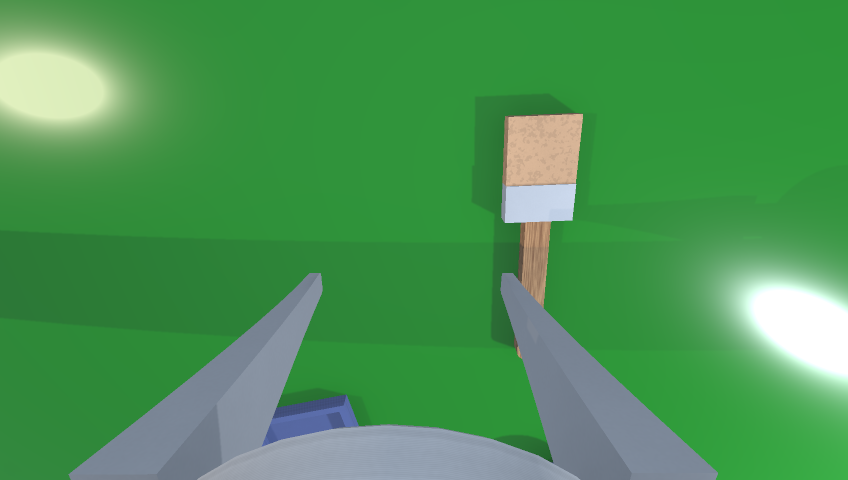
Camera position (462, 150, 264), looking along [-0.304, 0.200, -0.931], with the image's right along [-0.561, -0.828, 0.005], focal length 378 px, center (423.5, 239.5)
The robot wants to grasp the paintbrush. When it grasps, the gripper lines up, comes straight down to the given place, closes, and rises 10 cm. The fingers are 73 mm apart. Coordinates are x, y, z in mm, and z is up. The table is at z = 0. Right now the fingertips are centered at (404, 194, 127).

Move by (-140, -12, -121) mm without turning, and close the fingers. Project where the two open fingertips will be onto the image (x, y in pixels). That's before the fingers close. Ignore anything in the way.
(480, 331) and (570, 332)

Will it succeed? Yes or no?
Yes
